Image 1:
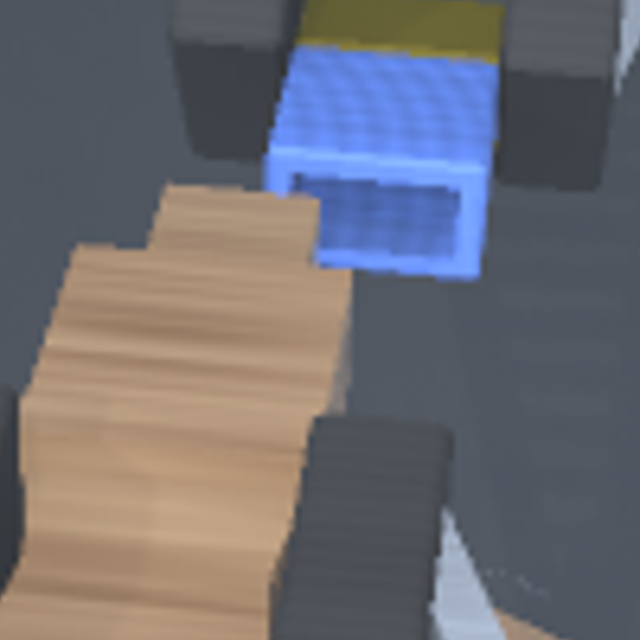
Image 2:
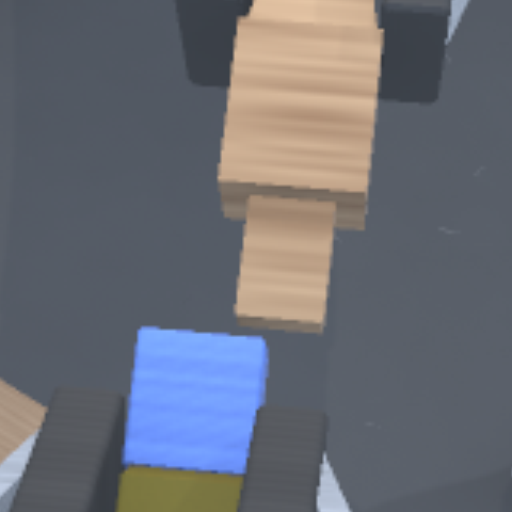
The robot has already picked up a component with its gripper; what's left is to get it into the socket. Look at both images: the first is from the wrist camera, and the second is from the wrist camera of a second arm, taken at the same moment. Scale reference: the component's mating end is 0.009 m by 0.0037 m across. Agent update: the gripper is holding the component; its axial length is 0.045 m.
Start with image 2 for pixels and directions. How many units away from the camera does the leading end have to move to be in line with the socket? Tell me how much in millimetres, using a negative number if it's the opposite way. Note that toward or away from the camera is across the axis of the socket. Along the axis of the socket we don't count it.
1.1
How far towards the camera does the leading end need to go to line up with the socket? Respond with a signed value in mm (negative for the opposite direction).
-1.1
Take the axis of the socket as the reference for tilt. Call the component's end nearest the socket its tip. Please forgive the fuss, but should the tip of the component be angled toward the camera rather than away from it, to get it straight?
No
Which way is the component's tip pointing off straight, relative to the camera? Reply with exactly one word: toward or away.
toward
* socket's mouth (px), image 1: [373, 216]
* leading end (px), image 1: [242, 217]
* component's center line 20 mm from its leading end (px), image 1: [195, 406]
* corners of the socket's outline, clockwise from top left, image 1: [290, 173], [461, 188], [455, 260], [287, 244]
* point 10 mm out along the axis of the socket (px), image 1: [357, 300]
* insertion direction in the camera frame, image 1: [0.08, -0.58, 0.81]
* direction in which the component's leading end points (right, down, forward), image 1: [0.09, -0.61, 0.79]
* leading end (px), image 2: [279, 324]
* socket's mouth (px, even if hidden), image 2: [204, 341]
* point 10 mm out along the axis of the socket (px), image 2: [215, 249]
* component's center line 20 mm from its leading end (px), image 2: [300, 143]
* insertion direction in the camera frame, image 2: [-0.11, 0.98, -0.18]
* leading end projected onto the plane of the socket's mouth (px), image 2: [276, 347]
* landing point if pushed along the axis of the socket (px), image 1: [247, 197]
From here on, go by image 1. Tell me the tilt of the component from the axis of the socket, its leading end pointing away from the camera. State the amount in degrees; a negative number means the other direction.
-2.1
